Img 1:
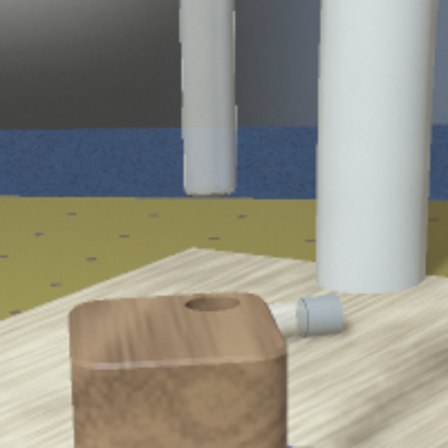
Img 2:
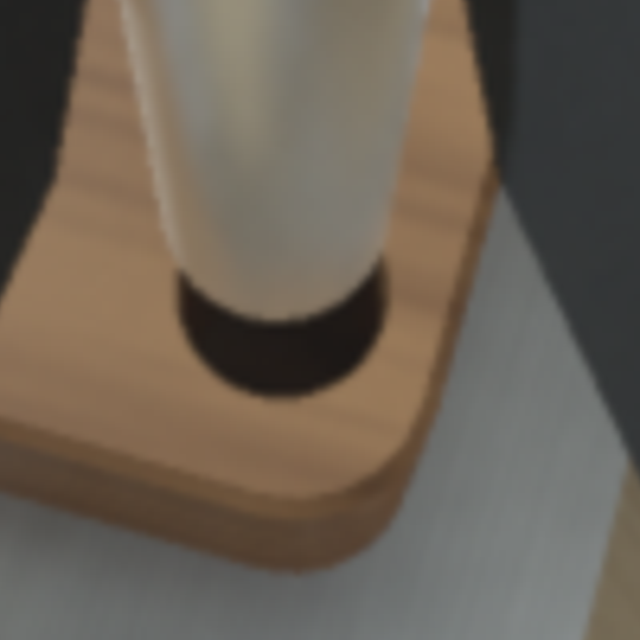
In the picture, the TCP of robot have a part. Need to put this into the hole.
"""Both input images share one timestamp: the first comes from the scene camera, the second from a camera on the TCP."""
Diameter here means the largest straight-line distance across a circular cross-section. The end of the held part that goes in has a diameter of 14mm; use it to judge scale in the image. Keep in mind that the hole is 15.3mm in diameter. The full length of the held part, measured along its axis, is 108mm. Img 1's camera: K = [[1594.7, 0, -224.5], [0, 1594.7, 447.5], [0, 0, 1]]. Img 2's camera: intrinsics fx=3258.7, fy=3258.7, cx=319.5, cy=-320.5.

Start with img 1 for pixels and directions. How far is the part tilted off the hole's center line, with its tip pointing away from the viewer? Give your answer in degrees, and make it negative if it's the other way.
0
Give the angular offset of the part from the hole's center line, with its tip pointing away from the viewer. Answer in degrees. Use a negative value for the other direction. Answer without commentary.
0
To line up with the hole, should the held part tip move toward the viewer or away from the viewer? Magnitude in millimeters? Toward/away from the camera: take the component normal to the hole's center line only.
away, 0.4 mm
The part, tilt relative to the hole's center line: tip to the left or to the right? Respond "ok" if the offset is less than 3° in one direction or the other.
ok
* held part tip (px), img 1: (210, 191)
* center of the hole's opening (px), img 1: (212, 303)
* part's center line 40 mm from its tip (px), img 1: (207, 43)
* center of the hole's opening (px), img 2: (282, 290)
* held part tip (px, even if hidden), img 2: (276, 206)
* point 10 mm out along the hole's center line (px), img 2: (282, 268)
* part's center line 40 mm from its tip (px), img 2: (275, 62)
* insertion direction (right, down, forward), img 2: [-0.01, 0.33, 0.94]
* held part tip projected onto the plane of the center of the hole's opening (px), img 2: (277, 287)
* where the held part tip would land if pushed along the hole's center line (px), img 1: (212, 304)
